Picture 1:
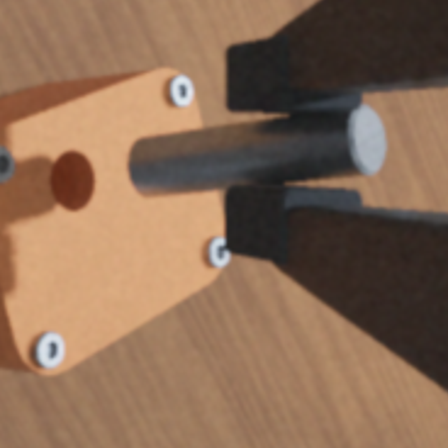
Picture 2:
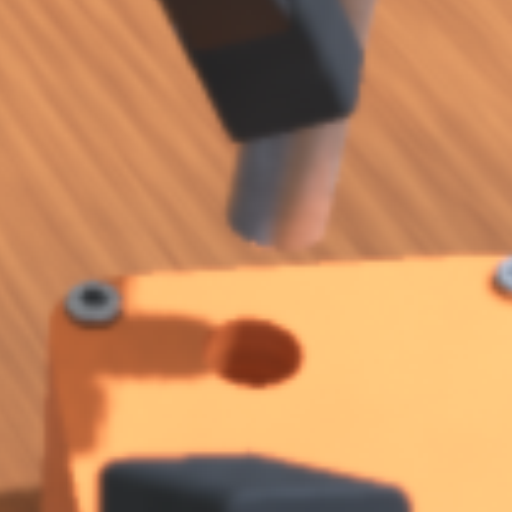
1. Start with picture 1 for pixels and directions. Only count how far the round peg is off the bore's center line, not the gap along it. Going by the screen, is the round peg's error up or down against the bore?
The error is up on the screen.
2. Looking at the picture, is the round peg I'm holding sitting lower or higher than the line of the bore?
higher
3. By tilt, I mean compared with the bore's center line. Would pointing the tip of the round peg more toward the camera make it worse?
Yes
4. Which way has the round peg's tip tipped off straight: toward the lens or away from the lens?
Toward the lens, by 5°.
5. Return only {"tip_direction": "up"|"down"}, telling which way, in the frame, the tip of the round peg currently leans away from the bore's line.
{"tip_direction": "down"}
